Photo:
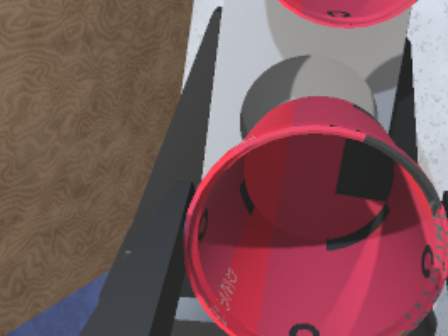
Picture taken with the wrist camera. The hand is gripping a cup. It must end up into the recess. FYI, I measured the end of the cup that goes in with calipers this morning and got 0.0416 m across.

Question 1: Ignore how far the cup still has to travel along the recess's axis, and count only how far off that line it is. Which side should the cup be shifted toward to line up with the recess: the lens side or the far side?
the lens side
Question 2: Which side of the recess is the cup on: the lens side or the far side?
the far side
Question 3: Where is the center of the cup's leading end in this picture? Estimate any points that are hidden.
(318, 170)
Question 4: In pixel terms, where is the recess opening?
(309, 122)
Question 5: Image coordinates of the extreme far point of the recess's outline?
(321, 184)
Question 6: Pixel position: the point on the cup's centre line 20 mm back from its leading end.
(317, 210)
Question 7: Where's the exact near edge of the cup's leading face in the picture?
(304, 97)
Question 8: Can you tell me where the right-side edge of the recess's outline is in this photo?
(377, 108)
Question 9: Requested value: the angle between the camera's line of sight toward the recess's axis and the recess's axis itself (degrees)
21
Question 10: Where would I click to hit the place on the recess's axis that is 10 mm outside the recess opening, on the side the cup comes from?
(311, 134)
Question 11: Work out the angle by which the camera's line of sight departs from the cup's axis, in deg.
26
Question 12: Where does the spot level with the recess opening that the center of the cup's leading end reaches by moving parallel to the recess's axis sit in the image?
(310, 129)
